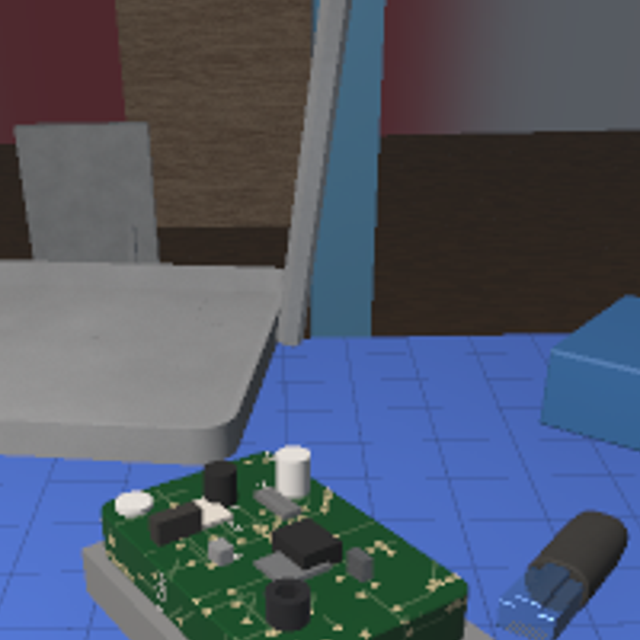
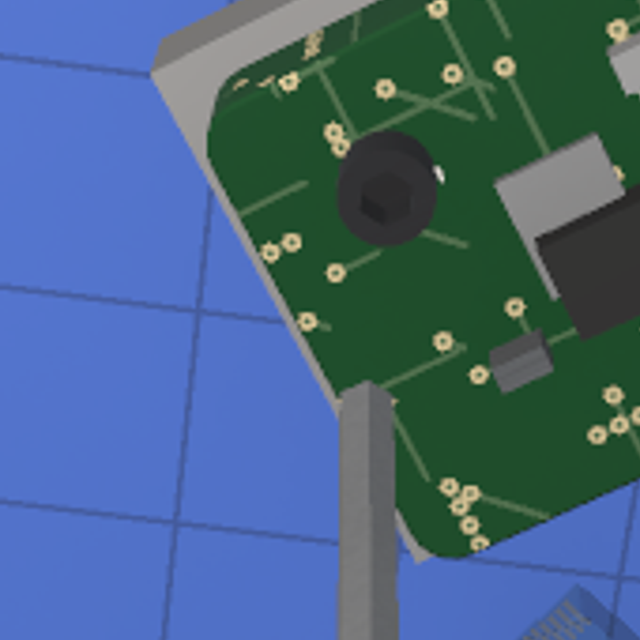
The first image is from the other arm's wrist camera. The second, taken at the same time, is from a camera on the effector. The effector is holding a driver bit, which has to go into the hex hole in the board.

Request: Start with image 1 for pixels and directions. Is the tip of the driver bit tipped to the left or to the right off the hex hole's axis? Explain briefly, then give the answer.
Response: Tip at (289, 342)
30 mm back along its center line: (320, 114)
If it were straight, that would be at (288, 114)
The difference has a component of 32.8 px to the right
At about 7.95 px/mm, that's 32.8 / 7.95 = 4.1 mm
Its tail end leans asin(4.1 / 30) = 8° that way, so its tip points to the left
Final answer: left
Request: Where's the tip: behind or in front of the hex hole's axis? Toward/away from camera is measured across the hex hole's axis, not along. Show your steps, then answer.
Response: Image 1: tip at (289, 342), hex hole at (287, 591)
Image 2: tip at (366, 404), hex hole at (386, 198)
Let g be the gap along the axis, d the offset away from image 1's camera, and s the offset to the right in image 1
s ≈ 0.4 mm
In image 1 it looks 35.4 mm out along the axis: 0.82 g + 0.58 d = 35.4
In image 2 it looks -0.7 mm across the axis (right is positive): 1.0 d - 0.09 s = -0.7
Solving: g = 43.6 mm, d = -0.7 mm
Final answer: in front
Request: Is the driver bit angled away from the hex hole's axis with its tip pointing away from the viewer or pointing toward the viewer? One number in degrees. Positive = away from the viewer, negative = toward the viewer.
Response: -2
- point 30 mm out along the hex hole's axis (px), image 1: (286, 429)
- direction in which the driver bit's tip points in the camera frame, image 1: [-0.12, 0.84, 0.53]
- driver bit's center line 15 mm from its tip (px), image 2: (367, 526)
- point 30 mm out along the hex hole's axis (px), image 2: (380, 327)
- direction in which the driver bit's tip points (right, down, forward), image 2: [0.00, -0.56, 0.83]
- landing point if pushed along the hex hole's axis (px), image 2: (376, 202)
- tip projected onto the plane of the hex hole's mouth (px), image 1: (290, 593)
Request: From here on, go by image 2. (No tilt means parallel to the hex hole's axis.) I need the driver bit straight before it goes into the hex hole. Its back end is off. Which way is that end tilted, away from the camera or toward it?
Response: Away from the camera.
